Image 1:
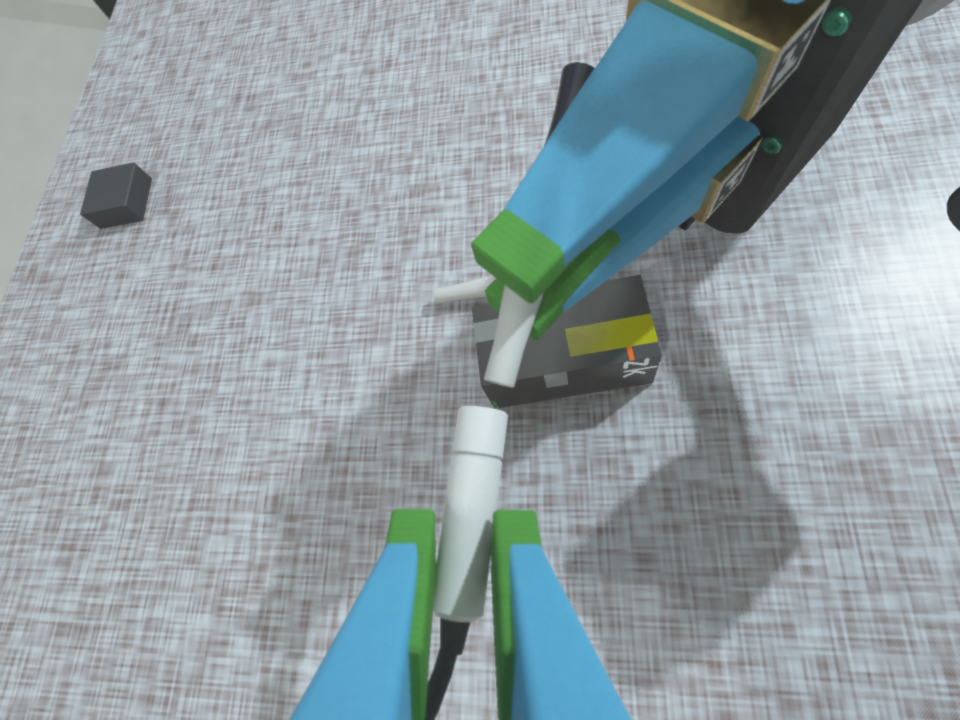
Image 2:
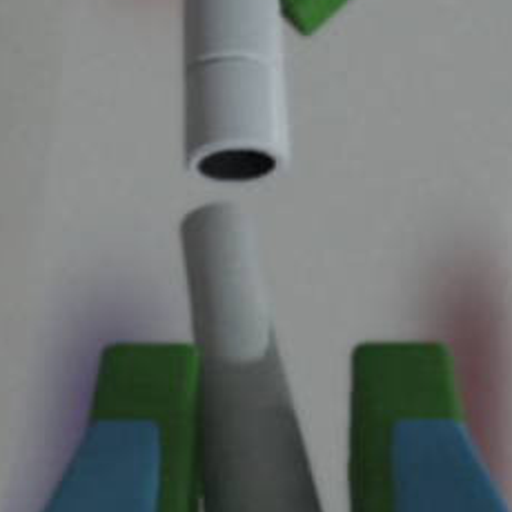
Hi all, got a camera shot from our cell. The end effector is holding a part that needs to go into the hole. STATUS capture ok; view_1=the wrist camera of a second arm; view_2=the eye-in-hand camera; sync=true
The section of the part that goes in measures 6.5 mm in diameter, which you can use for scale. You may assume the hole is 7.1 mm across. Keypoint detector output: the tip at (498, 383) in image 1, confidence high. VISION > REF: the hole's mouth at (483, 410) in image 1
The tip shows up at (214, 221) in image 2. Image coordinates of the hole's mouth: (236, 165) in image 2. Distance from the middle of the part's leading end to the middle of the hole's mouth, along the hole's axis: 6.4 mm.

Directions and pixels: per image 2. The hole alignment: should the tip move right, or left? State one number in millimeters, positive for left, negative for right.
-2
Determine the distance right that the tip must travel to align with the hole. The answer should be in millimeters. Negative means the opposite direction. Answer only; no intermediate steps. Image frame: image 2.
2
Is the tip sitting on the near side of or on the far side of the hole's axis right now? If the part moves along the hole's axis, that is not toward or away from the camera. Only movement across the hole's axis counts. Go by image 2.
near side
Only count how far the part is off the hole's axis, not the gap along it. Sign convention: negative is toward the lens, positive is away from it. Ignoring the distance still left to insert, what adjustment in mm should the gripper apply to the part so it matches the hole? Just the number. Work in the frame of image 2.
2
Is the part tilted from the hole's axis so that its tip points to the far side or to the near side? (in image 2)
far side
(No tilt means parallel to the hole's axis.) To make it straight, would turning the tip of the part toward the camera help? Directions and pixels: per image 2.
Yes
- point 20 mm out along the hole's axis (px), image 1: (495, 317)
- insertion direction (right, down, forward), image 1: [-0.14, 0.96, -0.25]
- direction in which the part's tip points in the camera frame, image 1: [-0.26, 0.96, -0.10]
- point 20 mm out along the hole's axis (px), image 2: (245, 375)
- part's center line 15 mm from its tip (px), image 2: (239, 375)
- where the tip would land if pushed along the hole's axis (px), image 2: (212, 157)
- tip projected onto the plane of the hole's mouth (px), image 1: (494, 413)
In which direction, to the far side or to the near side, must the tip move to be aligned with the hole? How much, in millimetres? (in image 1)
near side, 2 mm
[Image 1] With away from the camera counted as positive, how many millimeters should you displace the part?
-2 mm
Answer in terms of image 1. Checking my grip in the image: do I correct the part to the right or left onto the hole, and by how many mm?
Left, 2 mm
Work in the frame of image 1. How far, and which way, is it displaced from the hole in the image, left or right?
2 mm right
